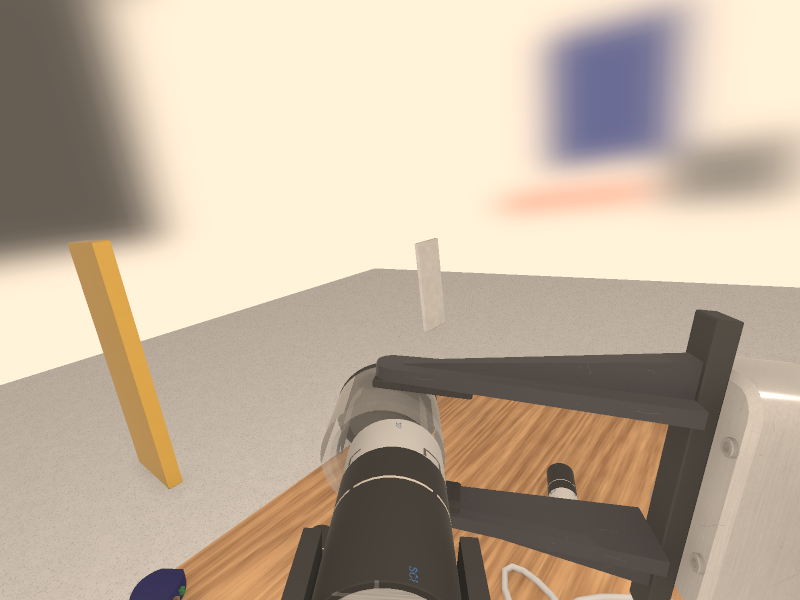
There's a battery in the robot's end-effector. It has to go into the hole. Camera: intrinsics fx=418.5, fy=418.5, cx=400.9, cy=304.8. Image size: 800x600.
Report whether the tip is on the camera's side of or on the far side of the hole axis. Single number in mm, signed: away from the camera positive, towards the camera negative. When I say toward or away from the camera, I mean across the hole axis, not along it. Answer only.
-1.0

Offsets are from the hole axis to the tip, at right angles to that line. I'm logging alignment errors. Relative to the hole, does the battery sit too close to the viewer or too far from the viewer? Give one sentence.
It sits too close to the viewer.
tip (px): (394,461)
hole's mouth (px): (382,458)
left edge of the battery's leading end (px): (347,457)
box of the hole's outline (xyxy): [335, 415, 429, 499]
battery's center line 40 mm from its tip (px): (387,592)
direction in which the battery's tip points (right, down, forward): [0.02, -0.23, 0.97]
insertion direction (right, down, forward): [0.02, -0.23, 0.97]
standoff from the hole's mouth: 2.3 mm
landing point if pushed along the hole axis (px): (395,456)
